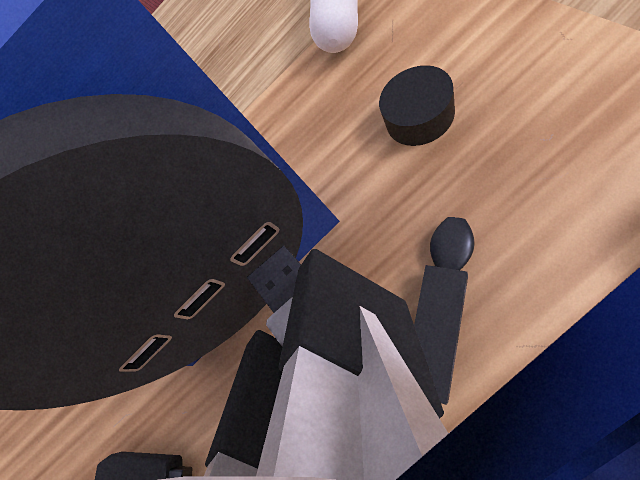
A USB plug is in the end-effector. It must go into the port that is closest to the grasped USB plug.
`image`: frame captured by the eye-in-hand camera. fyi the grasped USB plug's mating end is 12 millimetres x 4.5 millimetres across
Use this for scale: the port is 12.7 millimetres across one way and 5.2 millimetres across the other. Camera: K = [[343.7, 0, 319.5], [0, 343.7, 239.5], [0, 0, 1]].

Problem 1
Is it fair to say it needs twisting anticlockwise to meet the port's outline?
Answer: Yes
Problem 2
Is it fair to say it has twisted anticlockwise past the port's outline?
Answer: No
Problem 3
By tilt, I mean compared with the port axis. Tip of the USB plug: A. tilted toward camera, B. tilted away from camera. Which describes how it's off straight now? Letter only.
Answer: A
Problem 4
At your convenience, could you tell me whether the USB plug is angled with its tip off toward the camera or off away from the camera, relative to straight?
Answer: Toward
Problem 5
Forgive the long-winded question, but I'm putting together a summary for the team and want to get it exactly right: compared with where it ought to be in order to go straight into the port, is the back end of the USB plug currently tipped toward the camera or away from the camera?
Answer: Away
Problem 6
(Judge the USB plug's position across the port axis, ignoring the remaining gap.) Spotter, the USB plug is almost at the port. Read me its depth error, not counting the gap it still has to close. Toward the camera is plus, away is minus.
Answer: +2.2 mm
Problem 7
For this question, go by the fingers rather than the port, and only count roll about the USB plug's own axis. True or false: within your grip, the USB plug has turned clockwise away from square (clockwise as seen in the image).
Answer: True
